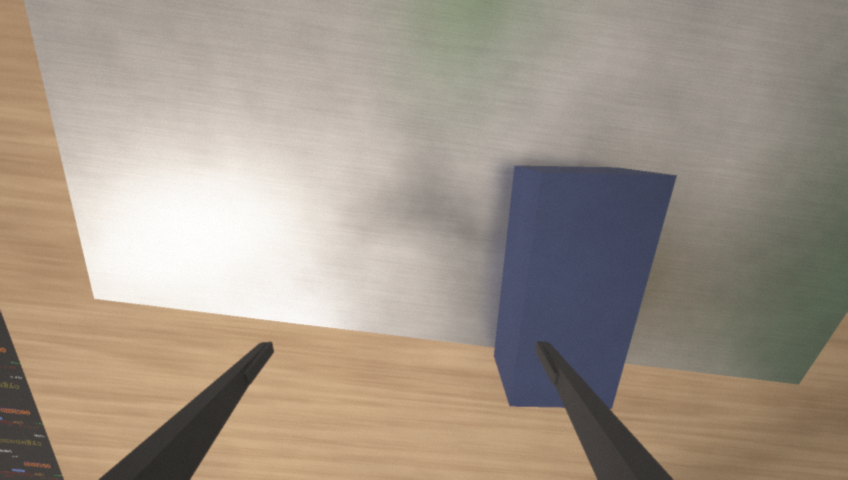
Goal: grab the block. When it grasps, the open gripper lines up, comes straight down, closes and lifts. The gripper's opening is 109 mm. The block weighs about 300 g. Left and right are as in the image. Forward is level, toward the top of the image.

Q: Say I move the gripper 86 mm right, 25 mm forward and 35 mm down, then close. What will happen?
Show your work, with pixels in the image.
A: Open fingertips: (469, 259) and (689, 258)
Their height above the table: 37 mm
Way in: clear.
The fingers overlap it by 5 mm from their tips.
Width at the pads: 58 mm
Once gripped, the pads press on it head-on.
Weight: about 300 g
Center of mass: (563, 287), 24 mm horizontally from the middle of where it's gripped
The pads can hold that.
Answer: It's held firmly, and lifts cleanly.
